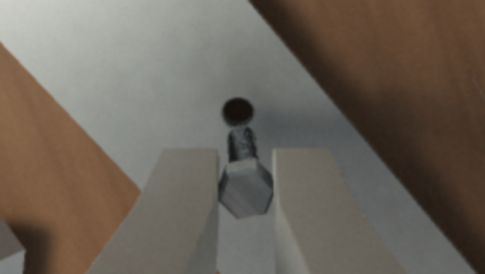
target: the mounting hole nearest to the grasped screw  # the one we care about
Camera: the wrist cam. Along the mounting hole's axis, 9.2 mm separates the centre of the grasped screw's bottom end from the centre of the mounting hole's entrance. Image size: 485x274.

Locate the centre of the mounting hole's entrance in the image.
(238,113)
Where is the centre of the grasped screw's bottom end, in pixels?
(241,137)
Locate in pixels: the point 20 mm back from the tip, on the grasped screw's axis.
(246,193)
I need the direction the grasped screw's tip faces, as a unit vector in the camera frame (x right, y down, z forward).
[-0.05, -0.30, 0.95]
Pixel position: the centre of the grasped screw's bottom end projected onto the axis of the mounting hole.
(237,135)
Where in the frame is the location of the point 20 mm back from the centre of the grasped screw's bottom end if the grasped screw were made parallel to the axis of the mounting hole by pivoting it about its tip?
(241,195)
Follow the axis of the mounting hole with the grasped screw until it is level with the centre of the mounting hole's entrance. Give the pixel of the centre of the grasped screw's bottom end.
(241,116)
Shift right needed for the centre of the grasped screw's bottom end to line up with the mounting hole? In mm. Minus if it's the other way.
-0.7
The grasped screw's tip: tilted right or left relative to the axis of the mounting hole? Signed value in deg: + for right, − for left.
-2
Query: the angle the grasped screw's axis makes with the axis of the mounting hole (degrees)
3°
